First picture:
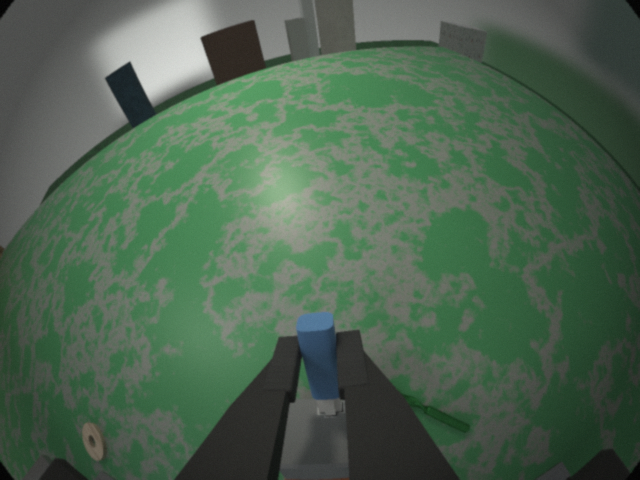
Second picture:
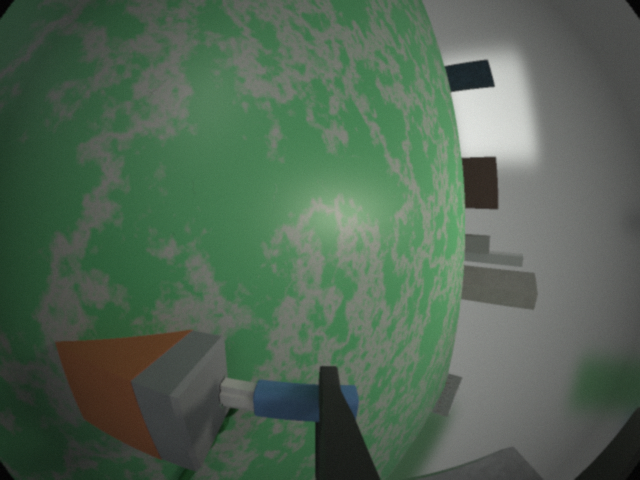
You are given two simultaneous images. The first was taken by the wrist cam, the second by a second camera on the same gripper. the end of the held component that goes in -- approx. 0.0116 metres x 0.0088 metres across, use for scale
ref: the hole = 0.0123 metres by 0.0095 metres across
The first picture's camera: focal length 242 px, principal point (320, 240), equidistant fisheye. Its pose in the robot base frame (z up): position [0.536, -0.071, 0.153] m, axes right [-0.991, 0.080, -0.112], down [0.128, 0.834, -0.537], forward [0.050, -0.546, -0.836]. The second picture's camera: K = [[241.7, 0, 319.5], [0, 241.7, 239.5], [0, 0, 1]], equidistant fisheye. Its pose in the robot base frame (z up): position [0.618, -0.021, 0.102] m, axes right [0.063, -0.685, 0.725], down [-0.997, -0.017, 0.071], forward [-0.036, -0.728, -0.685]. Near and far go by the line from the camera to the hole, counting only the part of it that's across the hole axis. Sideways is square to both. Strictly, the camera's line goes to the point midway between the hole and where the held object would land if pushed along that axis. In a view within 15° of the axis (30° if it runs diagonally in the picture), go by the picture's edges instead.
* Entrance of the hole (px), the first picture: (331, 407)
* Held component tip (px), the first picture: (330, 407)
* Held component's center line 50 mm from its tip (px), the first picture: (317, 334)
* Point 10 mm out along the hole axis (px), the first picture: (329, 396)
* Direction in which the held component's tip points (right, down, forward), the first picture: [0.14, 0.97, 0.22]
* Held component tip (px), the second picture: (223, 391)
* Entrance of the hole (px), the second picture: (223, 392)
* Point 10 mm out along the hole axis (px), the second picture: (245, 396)
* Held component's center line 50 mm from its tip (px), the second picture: (339, 403)
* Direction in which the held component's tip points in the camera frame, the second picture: [-1.00, -0.06, -0.02]
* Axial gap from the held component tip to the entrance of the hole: 0.0001 m
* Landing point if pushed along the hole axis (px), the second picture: (223, 391)
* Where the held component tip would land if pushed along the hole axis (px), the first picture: (330, 407)
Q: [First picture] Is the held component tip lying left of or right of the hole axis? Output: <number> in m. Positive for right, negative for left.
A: -0.0002
